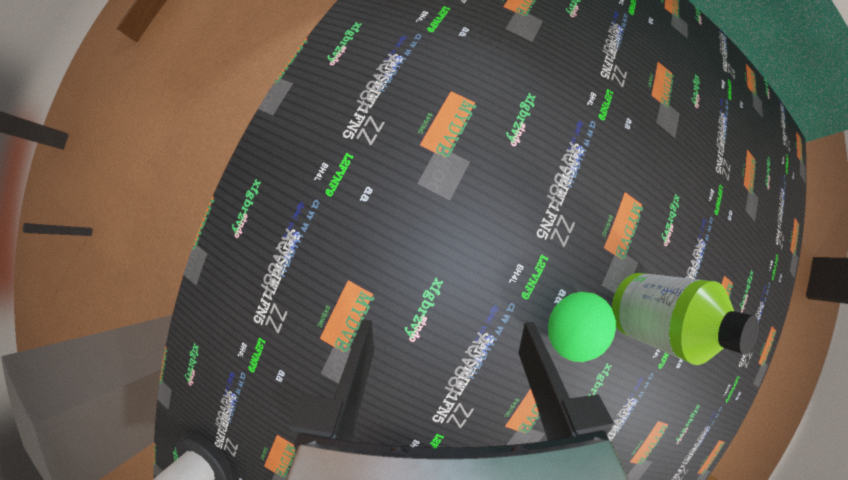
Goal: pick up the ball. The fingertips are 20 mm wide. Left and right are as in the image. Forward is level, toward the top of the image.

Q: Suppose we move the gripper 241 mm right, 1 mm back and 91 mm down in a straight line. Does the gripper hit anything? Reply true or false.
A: true
